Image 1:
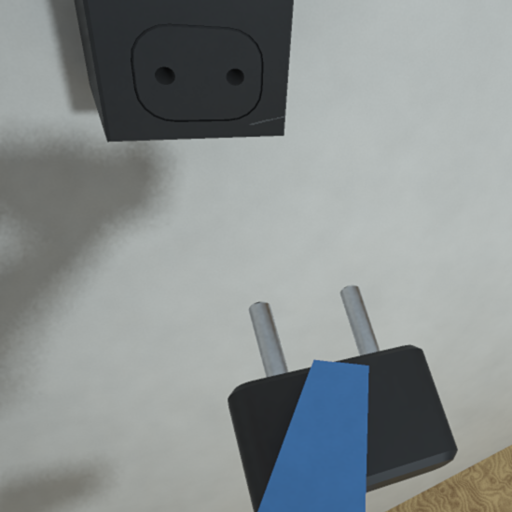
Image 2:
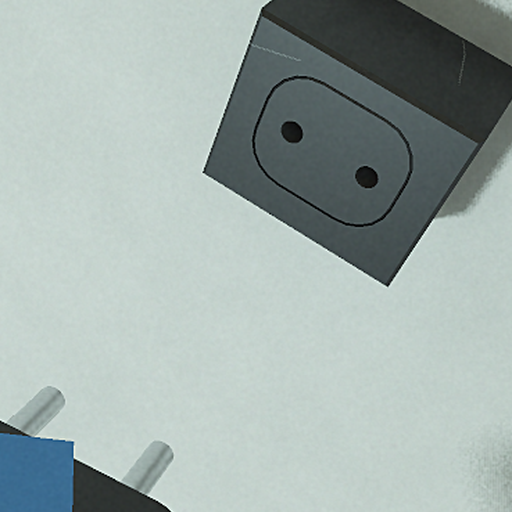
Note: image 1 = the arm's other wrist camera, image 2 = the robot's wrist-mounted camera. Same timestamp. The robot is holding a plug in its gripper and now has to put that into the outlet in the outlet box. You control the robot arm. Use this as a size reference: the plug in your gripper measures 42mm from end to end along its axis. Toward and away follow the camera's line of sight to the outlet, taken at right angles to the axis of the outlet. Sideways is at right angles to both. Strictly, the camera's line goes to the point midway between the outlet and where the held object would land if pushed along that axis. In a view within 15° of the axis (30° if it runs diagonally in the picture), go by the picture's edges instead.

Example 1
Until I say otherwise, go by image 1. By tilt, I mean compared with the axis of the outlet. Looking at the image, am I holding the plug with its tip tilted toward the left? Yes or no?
No

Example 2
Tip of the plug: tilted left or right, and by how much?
Right by 9°

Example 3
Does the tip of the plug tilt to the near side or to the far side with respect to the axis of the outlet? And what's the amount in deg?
Near side, 15°

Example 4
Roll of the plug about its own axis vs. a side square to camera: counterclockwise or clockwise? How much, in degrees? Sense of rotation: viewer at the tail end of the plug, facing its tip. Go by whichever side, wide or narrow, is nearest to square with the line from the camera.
Clockwise, 11°

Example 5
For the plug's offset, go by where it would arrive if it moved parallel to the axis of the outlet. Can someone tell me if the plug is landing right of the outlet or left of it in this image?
It's landing left of it.

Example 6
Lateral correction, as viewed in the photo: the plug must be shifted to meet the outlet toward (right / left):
Right

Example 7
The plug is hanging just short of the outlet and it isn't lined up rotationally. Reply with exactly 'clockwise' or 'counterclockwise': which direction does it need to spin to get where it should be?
clockwise

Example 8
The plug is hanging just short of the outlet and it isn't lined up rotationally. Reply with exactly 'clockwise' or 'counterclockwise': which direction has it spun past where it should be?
counterclockwise

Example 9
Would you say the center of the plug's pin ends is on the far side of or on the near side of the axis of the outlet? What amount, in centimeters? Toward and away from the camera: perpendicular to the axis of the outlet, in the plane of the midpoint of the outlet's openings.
0.0 cm
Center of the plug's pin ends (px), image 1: [305, 296]
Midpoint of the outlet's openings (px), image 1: [201, 76]
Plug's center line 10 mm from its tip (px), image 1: [318, 339]
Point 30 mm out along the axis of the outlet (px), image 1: [230, 136]
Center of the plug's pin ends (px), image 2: [107, 424]
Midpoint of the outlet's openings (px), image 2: [329, 154]
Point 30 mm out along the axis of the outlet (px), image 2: [268, 225]
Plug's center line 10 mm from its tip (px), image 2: [77, 457]
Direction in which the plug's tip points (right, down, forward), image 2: [0.35, -0.46, 0.81]
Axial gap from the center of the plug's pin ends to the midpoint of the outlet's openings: 8.9 cm
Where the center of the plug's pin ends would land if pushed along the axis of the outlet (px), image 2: [333, 157]
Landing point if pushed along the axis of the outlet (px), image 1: [197, 76]
